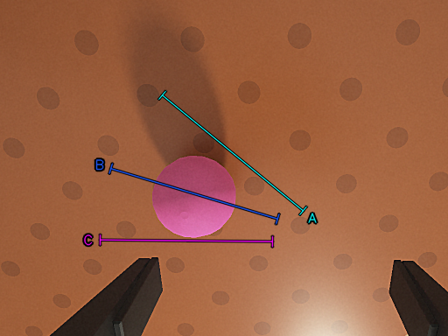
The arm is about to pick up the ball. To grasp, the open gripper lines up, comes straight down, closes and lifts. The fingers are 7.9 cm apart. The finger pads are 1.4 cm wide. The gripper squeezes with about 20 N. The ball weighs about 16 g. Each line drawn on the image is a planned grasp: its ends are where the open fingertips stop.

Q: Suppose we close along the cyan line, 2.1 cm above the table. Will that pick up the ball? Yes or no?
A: No
